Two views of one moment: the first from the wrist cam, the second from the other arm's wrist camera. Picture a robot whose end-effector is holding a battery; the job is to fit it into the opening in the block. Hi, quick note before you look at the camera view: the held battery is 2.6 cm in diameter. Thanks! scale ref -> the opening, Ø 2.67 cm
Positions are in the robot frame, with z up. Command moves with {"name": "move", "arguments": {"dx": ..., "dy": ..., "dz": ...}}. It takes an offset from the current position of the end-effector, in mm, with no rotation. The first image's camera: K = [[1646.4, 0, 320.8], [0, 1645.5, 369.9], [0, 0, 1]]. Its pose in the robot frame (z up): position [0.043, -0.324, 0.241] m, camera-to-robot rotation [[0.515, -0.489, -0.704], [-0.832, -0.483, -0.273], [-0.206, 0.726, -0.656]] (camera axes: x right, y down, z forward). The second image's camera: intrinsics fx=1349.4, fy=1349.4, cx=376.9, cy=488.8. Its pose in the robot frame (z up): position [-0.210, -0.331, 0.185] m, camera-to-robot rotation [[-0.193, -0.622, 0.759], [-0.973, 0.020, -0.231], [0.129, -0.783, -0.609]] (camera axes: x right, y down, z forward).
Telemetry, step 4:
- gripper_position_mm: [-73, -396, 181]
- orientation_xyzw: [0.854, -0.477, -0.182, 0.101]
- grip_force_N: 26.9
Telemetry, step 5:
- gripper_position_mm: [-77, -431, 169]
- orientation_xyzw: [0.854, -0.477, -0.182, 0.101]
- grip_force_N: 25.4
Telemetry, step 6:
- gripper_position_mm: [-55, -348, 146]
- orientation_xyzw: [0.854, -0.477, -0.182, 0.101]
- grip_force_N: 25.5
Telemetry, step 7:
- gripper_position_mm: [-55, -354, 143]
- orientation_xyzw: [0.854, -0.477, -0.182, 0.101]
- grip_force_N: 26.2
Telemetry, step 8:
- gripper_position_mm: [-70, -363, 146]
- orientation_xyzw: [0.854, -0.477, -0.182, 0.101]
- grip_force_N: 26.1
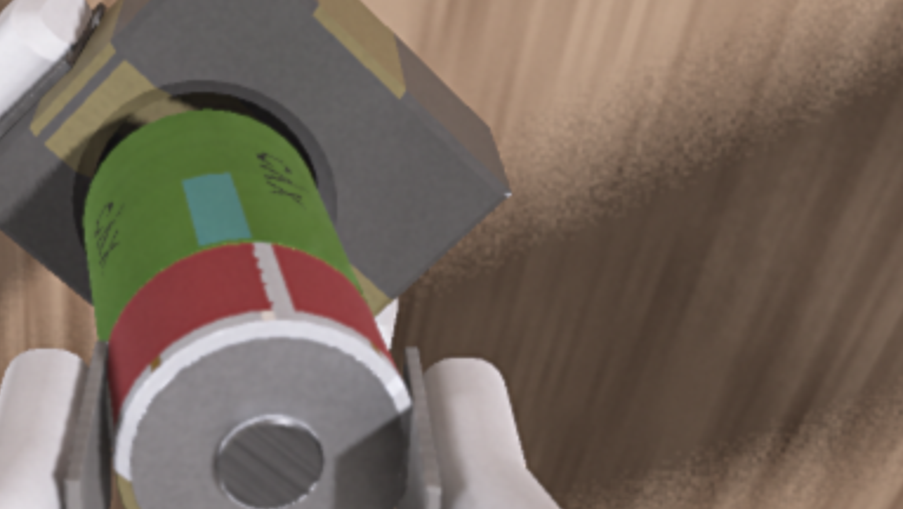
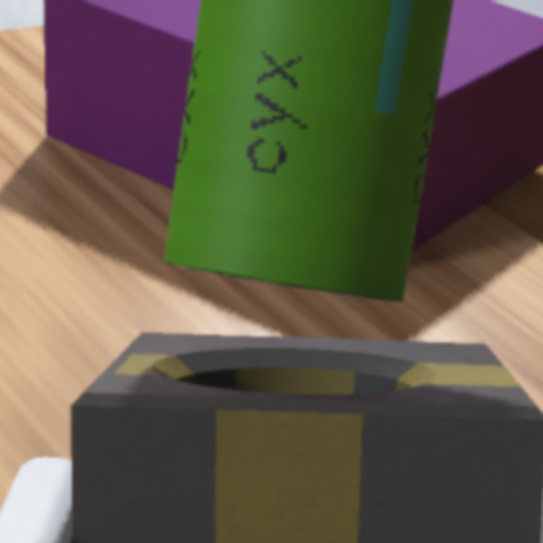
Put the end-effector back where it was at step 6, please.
{"name": "move", "arguments": {"dx": 15, "dy": 15, "dz": 0}}
